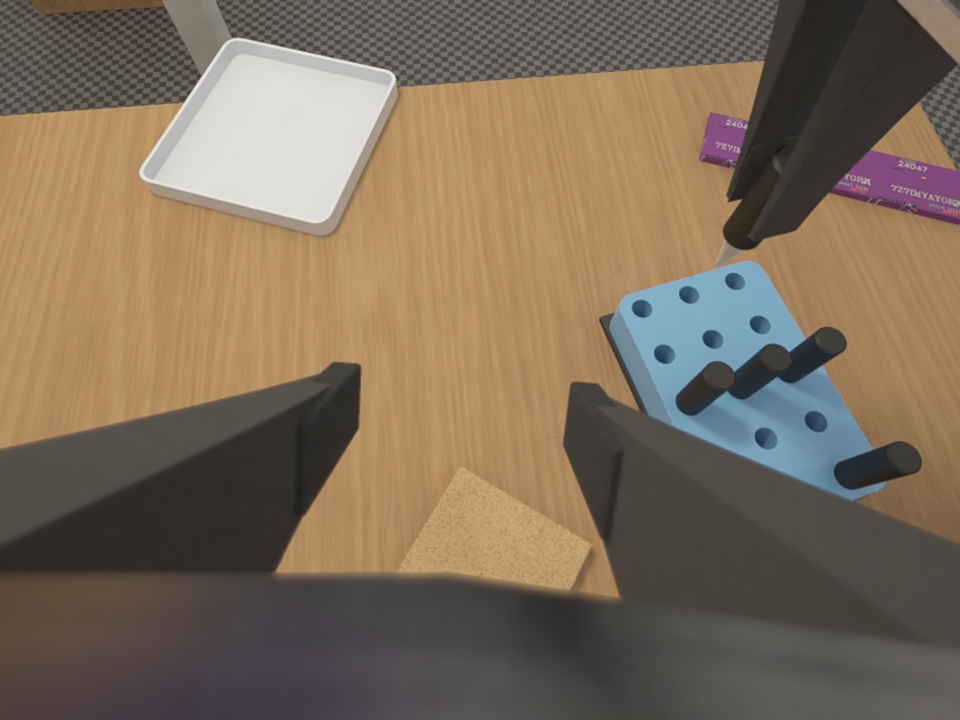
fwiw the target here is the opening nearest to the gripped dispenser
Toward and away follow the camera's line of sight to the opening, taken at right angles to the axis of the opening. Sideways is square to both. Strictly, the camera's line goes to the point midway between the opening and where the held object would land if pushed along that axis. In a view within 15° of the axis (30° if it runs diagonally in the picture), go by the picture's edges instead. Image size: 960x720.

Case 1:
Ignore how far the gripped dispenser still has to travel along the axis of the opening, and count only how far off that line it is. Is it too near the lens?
No
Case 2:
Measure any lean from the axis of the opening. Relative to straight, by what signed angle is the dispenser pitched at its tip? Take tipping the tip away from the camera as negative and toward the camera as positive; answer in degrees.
-2°
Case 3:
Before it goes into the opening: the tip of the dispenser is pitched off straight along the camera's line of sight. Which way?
Away from the lens
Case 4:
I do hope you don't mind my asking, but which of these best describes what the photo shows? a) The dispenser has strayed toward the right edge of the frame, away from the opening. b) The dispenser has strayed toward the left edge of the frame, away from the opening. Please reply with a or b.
b
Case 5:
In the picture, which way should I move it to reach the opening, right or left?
right
